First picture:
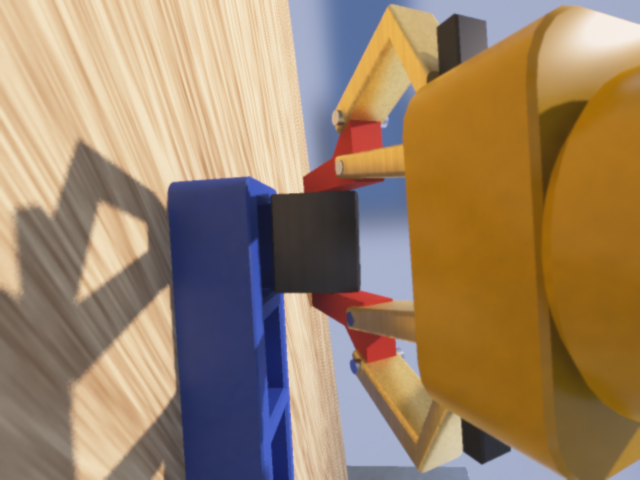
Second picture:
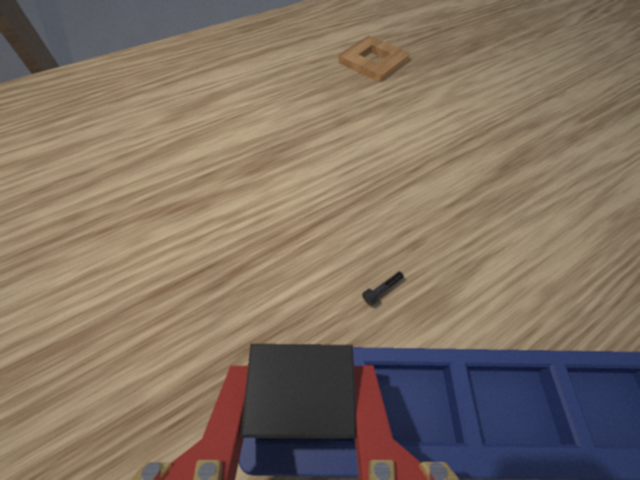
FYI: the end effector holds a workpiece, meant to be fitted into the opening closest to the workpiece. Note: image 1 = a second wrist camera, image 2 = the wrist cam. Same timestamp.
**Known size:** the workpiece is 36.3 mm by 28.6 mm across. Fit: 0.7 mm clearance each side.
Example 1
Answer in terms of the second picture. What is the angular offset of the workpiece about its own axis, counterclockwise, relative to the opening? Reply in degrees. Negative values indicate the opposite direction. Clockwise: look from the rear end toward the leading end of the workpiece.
1
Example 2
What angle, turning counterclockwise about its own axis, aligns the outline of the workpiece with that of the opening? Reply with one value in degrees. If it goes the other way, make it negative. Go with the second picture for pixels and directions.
-1
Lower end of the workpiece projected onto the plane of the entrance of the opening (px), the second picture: (301, 399)
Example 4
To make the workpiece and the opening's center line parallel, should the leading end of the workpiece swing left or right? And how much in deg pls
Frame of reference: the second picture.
1° right
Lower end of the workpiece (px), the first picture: (280, 242)
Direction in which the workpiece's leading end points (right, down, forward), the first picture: [-0.99, 0.03, 0.13]
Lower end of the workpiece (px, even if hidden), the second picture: (301, 397)
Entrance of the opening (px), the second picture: (306, 399)
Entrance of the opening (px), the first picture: (270, 247)
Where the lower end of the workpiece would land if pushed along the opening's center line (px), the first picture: (269, 242)
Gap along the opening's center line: 4.4 mm
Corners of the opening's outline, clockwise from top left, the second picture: (265, 362), (349, 363), (352, 441), (257, 440)
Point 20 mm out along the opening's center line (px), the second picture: (305, 392)
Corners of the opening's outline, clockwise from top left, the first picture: (257, 198), (275, 204), (280, 287), (263, 301)
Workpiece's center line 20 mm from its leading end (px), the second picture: (300, 391)
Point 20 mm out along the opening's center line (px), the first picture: (319, 245)
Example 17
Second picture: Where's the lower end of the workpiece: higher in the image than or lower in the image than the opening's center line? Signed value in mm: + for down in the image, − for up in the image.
-0.1
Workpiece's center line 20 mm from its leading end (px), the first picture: (329, 240)
